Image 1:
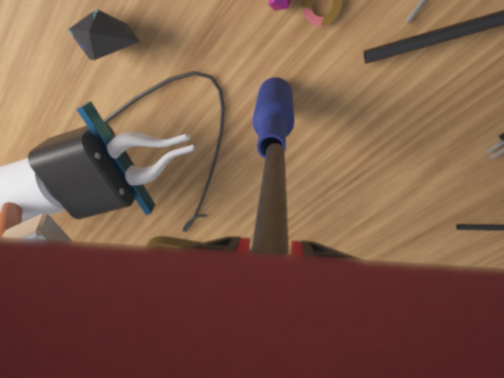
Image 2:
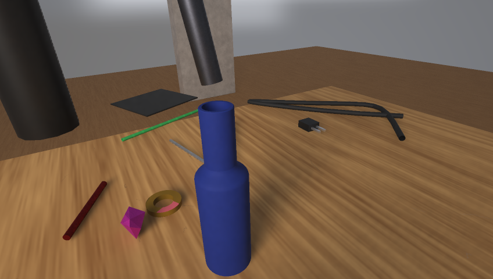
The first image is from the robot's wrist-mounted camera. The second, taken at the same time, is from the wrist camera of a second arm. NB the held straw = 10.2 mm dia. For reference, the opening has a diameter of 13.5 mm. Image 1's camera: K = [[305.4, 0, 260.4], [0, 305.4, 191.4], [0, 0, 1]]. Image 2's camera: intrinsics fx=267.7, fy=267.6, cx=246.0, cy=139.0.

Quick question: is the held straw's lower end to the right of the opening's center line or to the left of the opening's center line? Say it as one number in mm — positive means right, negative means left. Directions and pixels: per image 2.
-0.9
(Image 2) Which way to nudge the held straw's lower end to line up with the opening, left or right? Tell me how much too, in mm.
0.9 mm right
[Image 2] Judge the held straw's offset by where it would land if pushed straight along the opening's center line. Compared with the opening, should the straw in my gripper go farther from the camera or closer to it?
It should go closer to the camera.
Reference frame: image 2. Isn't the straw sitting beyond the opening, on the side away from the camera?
Yes
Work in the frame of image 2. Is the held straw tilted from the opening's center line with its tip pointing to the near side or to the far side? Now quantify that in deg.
4.7° to the near side
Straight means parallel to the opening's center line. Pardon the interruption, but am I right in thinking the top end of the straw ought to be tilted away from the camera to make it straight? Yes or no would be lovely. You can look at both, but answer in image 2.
No
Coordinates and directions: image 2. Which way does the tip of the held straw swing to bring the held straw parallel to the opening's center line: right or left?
left
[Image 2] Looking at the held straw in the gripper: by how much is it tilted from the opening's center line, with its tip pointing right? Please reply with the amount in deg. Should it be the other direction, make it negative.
10.0
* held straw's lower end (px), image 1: [275, 152]
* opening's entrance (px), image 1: [271, 147]
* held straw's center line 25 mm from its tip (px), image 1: [274, 167]
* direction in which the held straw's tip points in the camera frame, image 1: [0.06, -0.40, 0.91]
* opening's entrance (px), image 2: [215, 106]
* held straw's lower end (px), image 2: [212, 82]
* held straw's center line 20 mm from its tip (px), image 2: [200, 37]
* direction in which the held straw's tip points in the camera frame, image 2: [0.21, 0.90, 0.39]
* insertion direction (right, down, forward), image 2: [0.03, 0.89, 0.45]
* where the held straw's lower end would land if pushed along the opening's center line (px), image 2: [213, 103]
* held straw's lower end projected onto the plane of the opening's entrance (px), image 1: [275, 144]
